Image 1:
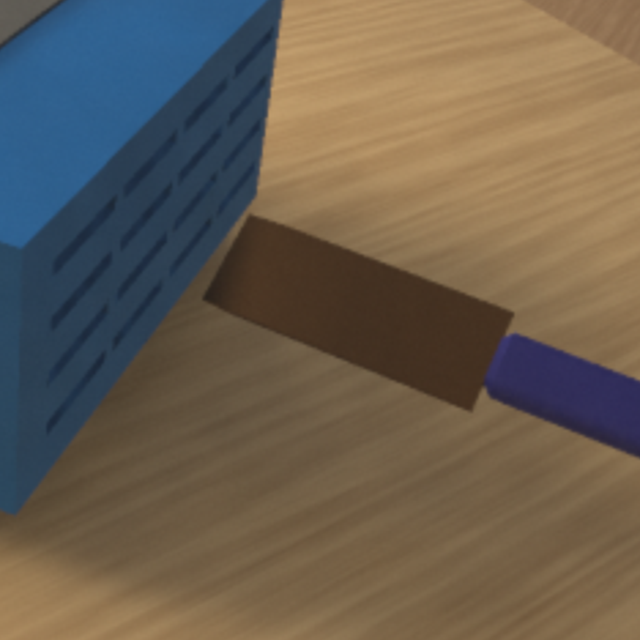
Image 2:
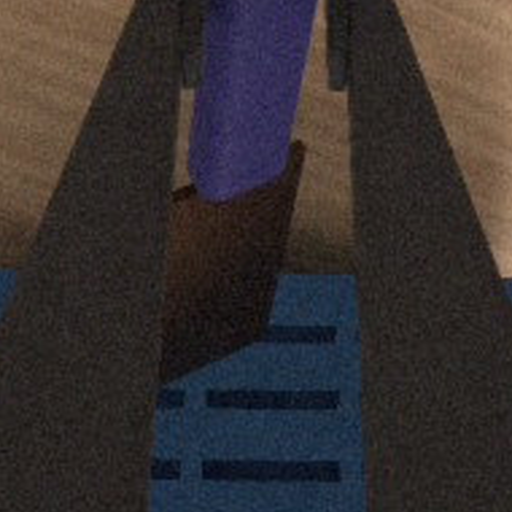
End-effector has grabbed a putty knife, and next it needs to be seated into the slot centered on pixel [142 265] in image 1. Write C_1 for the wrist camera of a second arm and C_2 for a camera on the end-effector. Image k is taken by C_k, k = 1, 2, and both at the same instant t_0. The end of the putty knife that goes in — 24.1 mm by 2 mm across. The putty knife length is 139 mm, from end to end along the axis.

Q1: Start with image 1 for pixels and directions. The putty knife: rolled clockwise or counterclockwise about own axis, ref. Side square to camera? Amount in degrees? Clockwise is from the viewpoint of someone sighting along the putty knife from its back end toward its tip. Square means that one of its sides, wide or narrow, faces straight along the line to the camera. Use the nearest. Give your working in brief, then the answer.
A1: Across its tip, its midline runs from (202, 299) to (249, 214)
Square to the camera, that would run from (207, 305) to (245, 208)
So it's rolled about 22° clockwise
Answer: 22° clockwise
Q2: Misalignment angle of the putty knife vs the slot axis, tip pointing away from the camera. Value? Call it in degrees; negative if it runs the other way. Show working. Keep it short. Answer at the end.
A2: If it were straight, the putty knife would be seen about 75° from end-on
It's seen about 71° from end-on
Its back end leans 75 - 71 = 4° closer to the camera, so its tip points farther from the camera
Answer: 4
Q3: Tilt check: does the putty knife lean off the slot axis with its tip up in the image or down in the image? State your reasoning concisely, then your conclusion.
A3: Tip at (226, 256)
50 mm back along its center line: (431, 337)
If it were straight, that would be at (438, 325)
The difference has a component of 13.4 px down in the image
At about 4.64 px/mm, that's 13.4 / 4.64 = 2.9 mm
Its back end leans asin(2.9 / 50) = 3° that way, so its tip points up in the image
Answer: up
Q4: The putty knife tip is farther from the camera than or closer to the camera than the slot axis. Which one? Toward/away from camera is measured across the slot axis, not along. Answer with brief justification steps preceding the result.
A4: Image 1: tip at (226, 256), slot at (142, 265)
Image 2: tip at (205, 363), slot at (272, 399)
Let g be the gap along the axis, d the offset away from image 1's camera, and s the offset downward in image 1
s ≈ -7.7 mm
In image 1 it looks 17.2 mm out along the axis: 0.95 g + 0.31 d = 17.2
In image 2 it looks -12.7 mm across the axis (right is positive): -0.8 d + 0.6 s = -12.7
Solving: g = 14.8 mm, d = 10.1 mm
Answer: farther
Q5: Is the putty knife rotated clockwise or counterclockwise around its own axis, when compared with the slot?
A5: counterclockwise
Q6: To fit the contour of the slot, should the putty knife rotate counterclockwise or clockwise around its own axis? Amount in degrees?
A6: 29° clockwise
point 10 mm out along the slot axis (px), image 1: (184, 279)
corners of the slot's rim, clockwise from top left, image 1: (167, 229), (166, 242), (116, 303), (117, 289)
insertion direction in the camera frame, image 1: [-0.93, -0.29, 0.24]
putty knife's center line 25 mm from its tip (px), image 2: (215, 297)
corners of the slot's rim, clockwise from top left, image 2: (206, 389), (339, 390), (339, 410), (205, 408)
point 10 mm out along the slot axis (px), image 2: (273, 376)
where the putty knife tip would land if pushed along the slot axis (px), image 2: (207, 398)
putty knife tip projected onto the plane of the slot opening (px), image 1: (166, 237)
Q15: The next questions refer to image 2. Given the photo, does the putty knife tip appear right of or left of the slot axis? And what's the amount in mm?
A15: 12.7 mm left
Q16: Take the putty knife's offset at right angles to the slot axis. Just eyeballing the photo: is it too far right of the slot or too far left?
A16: It's too far left.
